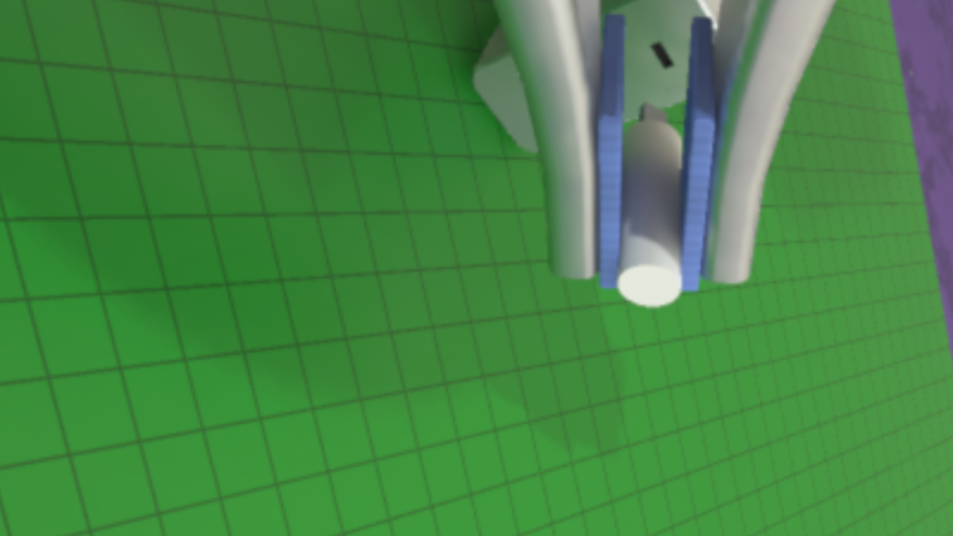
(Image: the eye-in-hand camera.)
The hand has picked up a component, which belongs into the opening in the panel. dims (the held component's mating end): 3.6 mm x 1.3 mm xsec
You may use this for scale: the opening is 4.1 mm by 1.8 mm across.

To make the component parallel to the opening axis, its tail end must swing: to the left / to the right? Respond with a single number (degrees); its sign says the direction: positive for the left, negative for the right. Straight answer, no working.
14

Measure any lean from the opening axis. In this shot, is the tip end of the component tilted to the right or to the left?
It's tilted to the left.

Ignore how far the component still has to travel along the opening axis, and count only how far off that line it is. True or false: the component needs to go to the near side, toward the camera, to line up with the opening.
True

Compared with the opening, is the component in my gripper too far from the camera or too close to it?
It's too far from the camera.

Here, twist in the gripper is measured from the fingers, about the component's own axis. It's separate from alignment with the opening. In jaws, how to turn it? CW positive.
-31°

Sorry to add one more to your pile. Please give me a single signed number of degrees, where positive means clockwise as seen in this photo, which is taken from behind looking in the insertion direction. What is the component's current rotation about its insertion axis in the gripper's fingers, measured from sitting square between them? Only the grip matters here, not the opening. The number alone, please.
31

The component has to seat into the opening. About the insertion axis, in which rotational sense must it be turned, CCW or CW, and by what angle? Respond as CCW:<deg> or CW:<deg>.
CW:24

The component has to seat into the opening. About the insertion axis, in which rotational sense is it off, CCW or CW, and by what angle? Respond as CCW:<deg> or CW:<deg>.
CCW:24

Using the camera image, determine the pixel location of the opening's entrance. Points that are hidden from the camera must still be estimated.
x=662, y=55

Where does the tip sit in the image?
x=653, y=110

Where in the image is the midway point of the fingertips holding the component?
x=649, y=238

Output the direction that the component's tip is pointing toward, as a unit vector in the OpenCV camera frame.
[0.02, -0.86, 0.50]

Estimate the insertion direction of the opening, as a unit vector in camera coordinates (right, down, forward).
[0.27, -0.82, 0.51]

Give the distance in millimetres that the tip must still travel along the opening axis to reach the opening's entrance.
9.6 mm

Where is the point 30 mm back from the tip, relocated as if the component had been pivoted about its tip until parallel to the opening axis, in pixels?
x=587, y=269

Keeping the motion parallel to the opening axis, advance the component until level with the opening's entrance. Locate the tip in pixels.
x=671, y=65
